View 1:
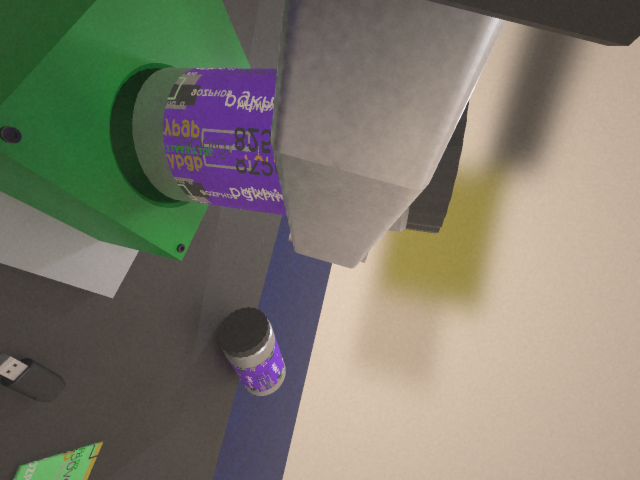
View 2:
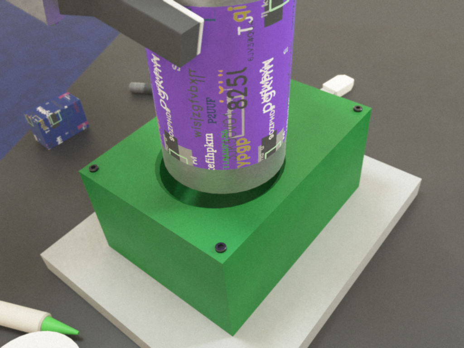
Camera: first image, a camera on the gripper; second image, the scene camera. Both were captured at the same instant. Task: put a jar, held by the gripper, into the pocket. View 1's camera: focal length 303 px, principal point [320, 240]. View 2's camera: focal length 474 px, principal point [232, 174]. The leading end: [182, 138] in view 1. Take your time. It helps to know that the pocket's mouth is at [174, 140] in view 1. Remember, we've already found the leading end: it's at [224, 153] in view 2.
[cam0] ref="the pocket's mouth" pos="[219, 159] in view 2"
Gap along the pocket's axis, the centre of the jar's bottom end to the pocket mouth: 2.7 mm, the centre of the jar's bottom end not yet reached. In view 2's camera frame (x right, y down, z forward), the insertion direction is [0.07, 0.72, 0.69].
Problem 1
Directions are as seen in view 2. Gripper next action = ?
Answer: Tilt the jar's rear end 3° left, pivoting on its leading end. Shift the jar 2.6 mm left and 1.4 mm closer to the camera. Then slide it straight in.

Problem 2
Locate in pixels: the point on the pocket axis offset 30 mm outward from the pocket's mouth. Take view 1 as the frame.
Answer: [226, 146]

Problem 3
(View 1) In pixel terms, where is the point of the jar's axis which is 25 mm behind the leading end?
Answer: [227, 142]

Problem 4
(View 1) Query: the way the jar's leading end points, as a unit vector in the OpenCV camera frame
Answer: [-0.96, -0.15, 0.25]

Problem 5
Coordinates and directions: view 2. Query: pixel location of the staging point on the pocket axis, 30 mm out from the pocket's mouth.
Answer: [214, 111]

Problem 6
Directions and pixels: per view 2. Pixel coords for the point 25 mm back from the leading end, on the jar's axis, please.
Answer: [222, 112]

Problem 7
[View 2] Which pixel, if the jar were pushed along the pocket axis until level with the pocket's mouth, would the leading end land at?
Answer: [224, 157]

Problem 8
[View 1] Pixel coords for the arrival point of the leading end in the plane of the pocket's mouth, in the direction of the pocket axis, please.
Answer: [177, 137]
